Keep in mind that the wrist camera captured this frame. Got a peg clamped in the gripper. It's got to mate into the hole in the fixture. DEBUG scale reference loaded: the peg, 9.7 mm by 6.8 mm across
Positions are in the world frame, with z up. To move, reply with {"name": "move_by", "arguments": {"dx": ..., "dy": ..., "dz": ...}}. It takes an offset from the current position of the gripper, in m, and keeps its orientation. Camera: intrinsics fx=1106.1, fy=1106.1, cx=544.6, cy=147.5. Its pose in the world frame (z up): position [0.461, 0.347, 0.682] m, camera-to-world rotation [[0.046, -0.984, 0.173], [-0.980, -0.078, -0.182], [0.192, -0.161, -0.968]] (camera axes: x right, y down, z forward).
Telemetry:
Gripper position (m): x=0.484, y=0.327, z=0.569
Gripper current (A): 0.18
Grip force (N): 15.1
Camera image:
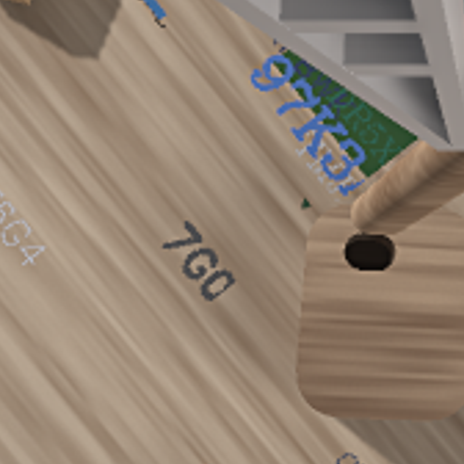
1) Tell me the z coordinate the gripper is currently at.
0.569 m
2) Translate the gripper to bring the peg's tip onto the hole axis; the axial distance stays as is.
{"name": "move_by", "arguments": {"dx": -0.002, "dy": -0.001, "dz": 0.000}}
